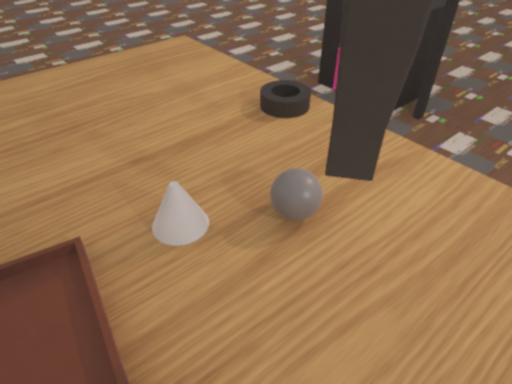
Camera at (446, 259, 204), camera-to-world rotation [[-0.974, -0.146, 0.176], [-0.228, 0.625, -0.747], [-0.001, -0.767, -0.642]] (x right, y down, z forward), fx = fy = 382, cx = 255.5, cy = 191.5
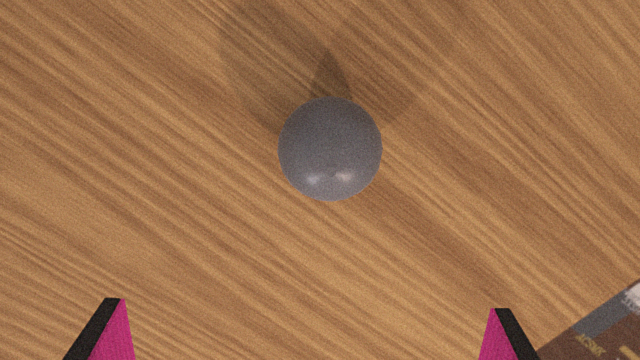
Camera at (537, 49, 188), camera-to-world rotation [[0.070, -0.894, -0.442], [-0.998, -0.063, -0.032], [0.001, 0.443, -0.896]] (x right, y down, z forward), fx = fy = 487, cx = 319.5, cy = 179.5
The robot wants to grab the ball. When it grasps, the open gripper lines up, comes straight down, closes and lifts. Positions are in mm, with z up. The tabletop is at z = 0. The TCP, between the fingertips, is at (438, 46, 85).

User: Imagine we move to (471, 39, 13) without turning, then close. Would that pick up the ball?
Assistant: Yes.
